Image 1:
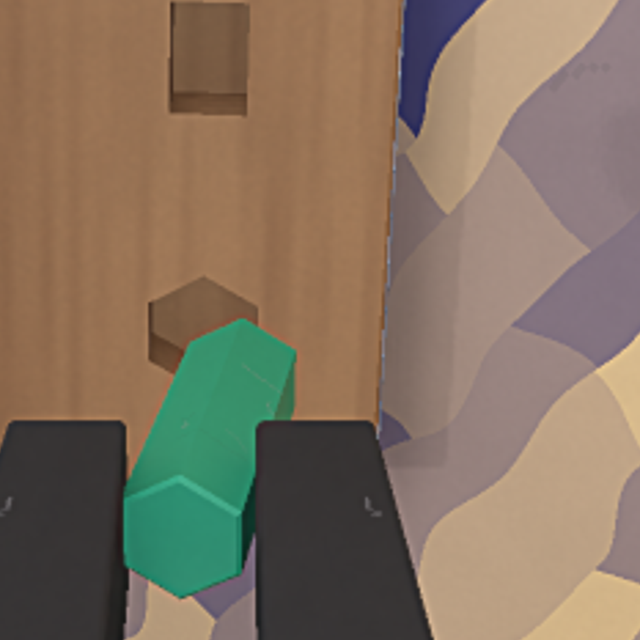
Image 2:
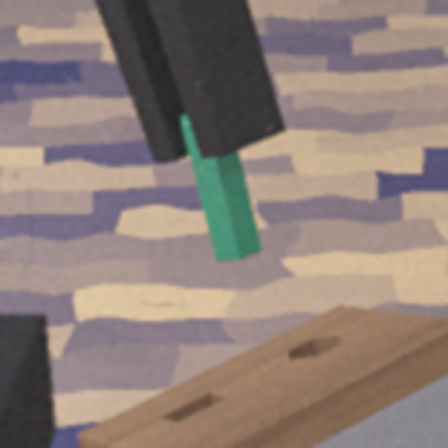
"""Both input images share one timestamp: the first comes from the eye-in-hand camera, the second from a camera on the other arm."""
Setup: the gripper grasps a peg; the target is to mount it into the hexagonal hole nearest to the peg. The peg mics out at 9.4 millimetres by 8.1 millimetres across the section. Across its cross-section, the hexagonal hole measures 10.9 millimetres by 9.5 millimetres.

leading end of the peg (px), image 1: (243, 372)
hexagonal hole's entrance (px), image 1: (202, 333)
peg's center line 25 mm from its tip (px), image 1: (179, 540)
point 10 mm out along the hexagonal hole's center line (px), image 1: (197, 385)
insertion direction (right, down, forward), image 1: [0.03, -0.37, 0.93]
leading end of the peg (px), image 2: (238, 252)
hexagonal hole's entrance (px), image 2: (314, 347)
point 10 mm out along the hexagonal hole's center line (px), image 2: (297, 293)
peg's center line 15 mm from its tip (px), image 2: (218, 170)
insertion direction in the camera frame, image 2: [0.28, 0.94, 0.18]
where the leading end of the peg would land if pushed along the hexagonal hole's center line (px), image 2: (273, 360)
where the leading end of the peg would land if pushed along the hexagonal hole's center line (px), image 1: (249, 267)
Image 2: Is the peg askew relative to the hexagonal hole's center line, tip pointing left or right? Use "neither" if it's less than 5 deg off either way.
neither
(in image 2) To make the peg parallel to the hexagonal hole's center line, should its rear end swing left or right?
left
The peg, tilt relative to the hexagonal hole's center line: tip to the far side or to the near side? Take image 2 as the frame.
far side
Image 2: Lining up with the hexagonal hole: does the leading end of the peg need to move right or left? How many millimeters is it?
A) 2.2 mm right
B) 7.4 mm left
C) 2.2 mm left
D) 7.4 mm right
D
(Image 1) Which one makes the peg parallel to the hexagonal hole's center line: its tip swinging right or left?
left
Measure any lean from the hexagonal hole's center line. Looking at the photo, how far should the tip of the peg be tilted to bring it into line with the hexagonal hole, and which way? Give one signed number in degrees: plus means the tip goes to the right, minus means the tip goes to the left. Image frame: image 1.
-8°
